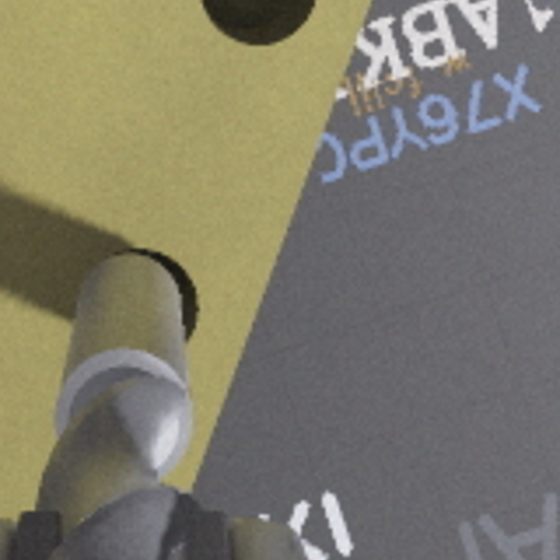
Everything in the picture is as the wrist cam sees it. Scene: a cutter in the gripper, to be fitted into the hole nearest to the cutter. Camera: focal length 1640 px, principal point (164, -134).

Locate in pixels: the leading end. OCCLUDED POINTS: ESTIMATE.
(129, 303)
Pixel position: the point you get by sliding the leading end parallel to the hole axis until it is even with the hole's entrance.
(129, 292)
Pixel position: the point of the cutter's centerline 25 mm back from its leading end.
(126, 357)
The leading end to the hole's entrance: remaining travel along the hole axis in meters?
Unclear when looking along the axis: roughly 0.0000 to 0.0190 m. A look from the side would settle it.
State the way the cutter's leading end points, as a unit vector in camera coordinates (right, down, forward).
[-0.01, 0.07, 1.00]
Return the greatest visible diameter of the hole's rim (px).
119 px
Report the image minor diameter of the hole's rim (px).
118 px
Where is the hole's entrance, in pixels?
(139, 308)
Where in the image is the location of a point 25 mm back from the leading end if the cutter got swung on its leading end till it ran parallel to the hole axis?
(126, 370)
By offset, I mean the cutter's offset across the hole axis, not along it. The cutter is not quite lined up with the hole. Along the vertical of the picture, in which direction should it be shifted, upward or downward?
Downward
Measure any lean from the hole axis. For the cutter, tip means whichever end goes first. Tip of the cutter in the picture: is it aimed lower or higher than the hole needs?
lower
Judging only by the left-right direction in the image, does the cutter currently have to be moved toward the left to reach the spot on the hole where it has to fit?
No
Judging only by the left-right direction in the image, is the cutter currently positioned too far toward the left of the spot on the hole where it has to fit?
Yes
